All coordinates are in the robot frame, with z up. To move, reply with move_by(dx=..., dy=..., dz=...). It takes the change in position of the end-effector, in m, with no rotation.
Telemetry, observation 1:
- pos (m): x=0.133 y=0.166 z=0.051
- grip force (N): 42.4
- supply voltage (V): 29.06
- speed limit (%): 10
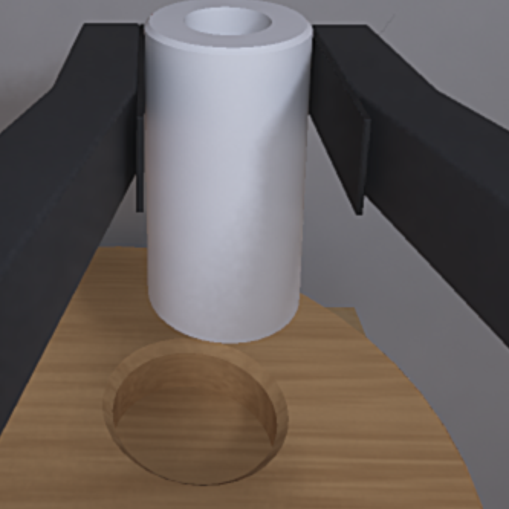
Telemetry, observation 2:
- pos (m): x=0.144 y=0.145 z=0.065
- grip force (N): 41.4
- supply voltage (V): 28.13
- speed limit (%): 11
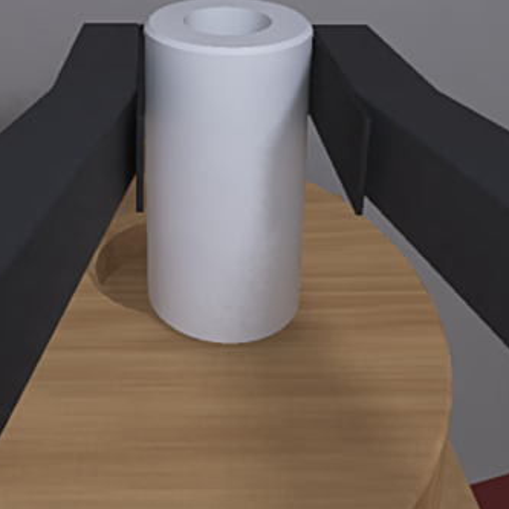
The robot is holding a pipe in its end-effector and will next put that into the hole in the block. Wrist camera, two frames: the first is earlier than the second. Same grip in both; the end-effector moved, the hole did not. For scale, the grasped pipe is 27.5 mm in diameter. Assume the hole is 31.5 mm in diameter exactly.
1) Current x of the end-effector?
0.144 m
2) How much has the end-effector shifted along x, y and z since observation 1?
x=0.011 y=-0.021 z=0.014
